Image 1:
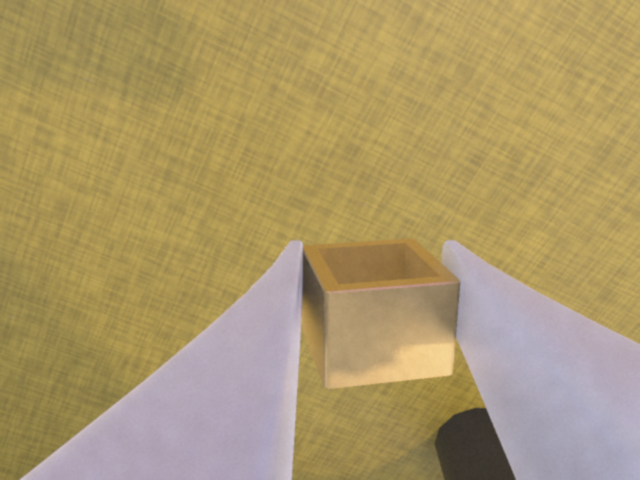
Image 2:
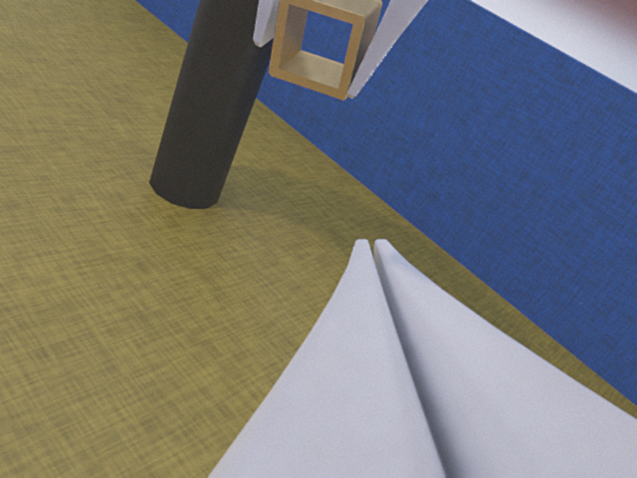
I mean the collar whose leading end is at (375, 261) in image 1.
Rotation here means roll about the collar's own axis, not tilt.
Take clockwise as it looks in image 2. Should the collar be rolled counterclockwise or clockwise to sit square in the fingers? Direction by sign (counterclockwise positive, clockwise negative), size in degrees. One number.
-11
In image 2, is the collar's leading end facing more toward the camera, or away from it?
Toward
